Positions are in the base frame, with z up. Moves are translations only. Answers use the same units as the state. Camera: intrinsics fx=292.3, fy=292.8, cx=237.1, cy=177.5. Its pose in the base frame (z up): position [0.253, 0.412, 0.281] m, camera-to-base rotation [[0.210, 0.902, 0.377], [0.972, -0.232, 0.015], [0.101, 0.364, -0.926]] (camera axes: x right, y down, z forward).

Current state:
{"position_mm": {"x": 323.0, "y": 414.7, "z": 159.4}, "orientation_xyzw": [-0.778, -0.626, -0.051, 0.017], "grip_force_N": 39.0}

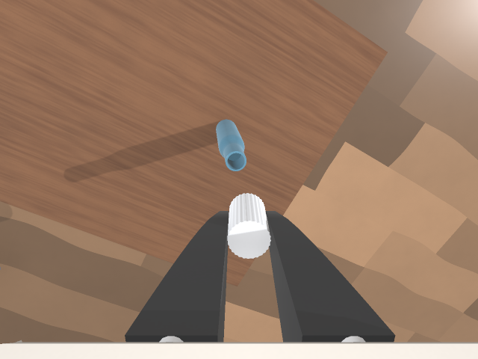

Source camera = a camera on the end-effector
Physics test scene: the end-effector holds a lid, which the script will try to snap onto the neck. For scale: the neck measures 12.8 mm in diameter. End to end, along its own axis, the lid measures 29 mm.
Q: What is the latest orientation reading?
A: [-0.778, -0.626, -0.051, 0.017]
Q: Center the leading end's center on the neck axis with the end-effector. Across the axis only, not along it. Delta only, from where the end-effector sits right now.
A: {"x": -12.1, "y": 0.9, "z": 0.0}
